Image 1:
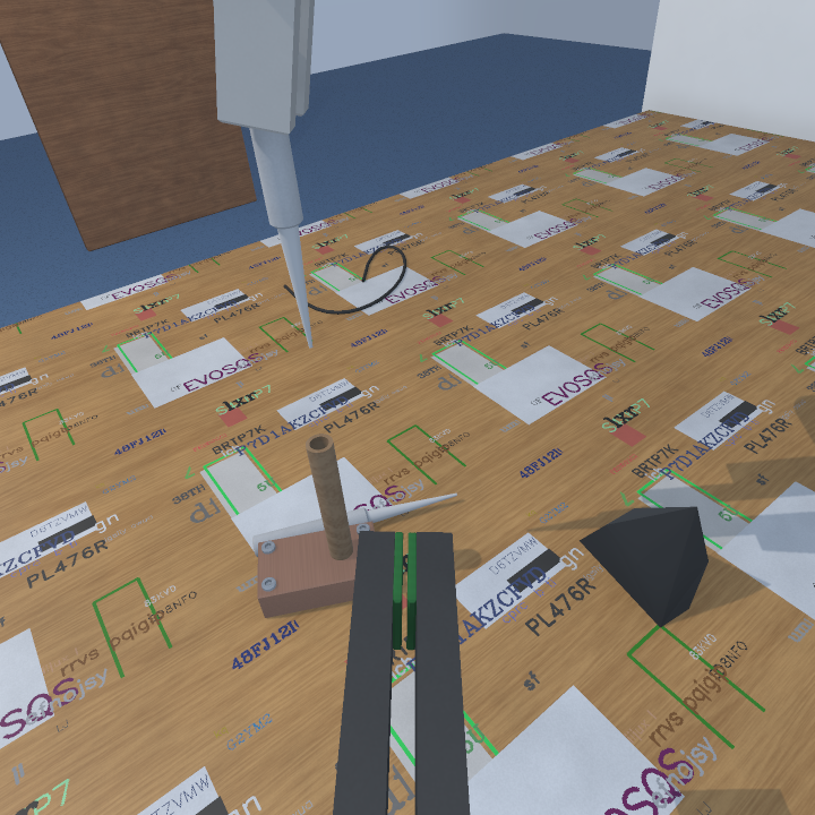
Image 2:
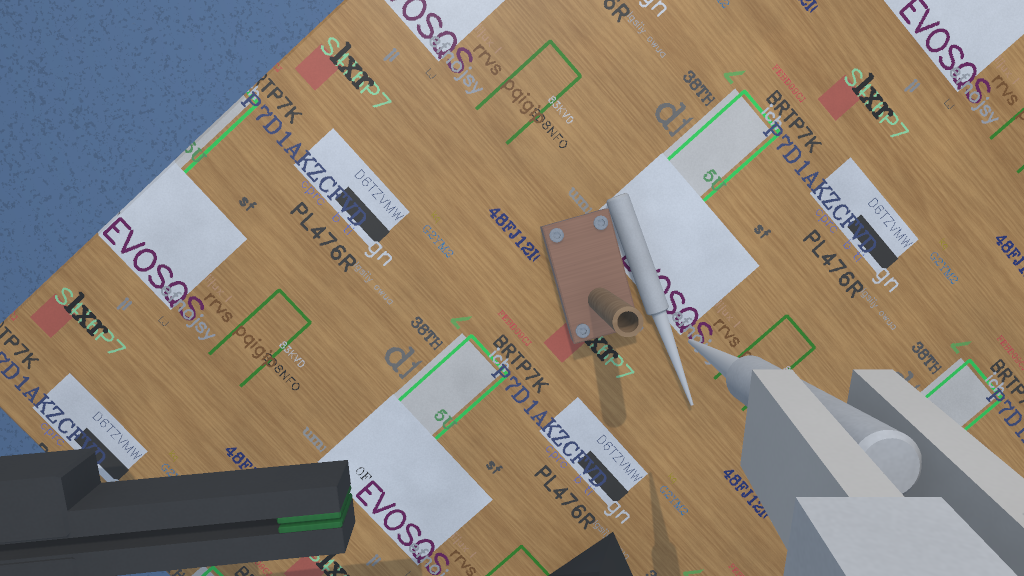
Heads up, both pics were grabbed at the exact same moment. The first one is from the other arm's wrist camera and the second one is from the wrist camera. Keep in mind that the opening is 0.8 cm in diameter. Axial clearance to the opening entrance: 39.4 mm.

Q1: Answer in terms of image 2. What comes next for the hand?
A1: Shift the held dispenser 12.3 mm to the left. Then slide it straight in.
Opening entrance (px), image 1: (319, 443)
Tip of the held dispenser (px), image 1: (310, 347)
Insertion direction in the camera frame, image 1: [0.06, 0.78, 0.62]
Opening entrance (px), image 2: (627, 321)
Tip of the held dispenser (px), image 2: (690, 341)
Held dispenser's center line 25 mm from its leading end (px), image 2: (715, 357)
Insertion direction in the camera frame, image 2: [-0.02, -0.10, 0.99]
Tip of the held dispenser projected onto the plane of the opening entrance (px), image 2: (661, 322)
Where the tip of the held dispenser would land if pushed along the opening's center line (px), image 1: (325, 423)
